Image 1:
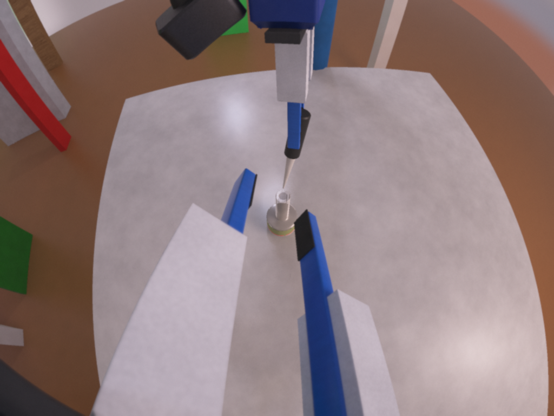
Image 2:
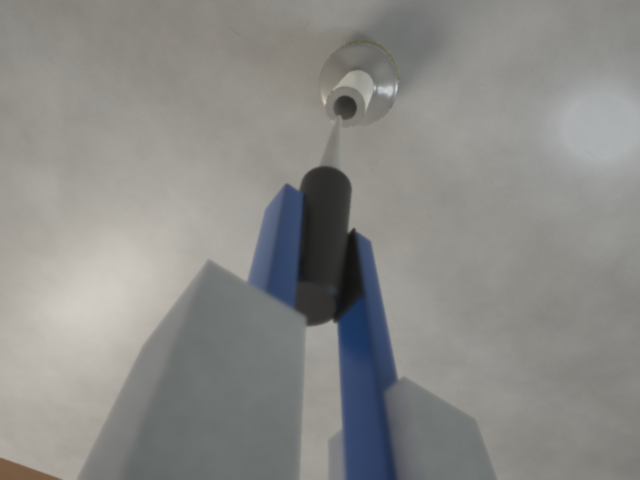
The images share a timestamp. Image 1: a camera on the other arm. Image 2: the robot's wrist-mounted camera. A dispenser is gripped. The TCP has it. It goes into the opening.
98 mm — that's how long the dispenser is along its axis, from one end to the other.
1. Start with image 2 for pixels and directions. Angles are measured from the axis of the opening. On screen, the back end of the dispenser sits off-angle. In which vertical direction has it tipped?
Down
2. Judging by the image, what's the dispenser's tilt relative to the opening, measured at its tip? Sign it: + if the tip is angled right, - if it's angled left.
-3°
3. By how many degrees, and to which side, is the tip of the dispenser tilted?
3° to the left
